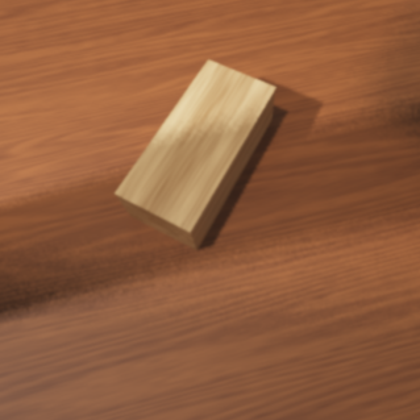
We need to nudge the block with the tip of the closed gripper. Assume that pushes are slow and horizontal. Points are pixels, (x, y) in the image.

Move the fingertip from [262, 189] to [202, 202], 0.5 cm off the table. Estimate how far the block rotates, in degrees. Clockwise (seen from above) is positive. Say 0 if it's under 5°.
20
